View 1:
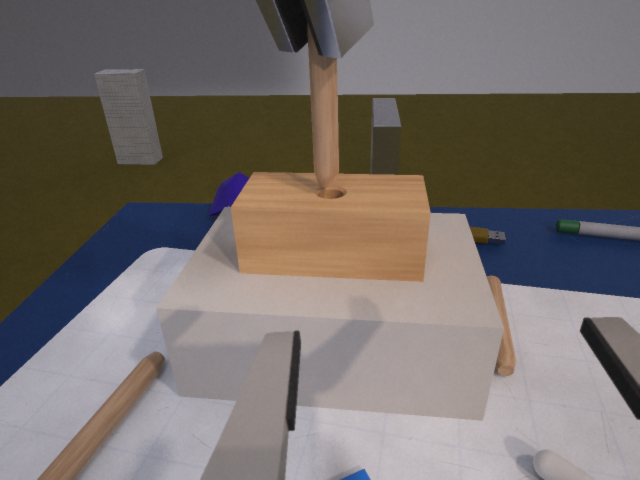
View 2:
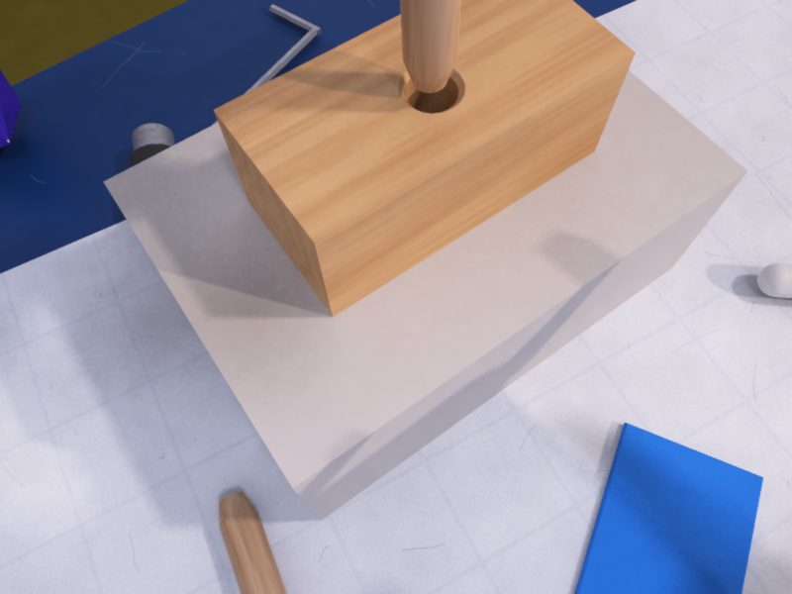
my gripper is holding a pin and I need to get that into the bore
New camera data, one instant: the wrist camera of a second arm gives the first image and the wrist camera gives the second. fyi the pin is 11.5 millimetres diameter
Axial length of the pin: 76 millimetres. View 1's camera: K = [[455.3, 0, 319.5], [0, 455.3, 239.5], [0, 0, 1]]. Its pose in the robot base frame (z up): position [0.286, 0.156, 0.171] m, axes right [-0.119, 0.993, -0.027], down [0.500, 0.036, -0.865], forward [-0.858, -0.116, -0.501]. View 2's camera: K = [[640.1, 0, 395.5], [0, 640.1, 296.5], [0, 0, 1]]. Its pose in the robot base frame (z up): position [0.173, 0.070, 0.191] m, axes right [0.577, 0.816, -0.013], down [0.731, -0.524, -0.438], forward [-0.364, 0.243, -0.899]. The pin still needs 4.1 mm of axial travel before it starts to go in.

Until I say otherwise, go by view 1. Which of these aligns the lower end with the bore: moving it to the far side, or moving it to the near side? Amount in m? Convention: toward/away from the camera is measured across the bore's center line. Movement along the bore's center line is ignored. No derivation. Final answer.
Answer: 0.0009 m to the far side

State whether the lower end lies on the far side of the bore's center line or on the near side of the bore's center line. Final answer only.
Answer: near side

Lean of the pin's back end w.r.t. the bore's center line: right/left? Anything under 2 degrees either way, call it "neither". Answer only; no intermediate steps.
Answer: neither

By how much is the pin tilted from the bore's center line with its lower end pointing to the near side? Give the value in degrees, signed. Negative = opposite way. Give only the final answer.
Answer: 1.4

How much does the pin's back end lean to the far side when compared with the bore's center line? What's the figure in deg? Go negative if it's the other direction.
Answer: 1.4
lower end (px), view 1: (327, 184)
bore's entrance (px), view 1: (330, 192)
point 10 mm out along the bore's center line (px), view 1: (330, 172)
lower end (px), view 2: (429, 79)
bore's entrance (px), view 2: (431, 87)
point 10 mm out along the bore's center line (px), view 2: (433, 52)
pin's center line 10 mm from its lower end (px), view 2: (430, 43)
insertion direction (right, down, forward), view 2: [0.01, 0.44, 0.90]
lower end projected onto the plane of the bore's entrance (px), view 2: (428, 93)
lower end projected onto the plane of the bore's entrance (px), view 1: (327, 192)

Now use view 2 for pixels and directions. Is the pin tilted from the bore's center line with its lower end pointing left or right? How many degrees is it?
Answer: 1.5 degrees right
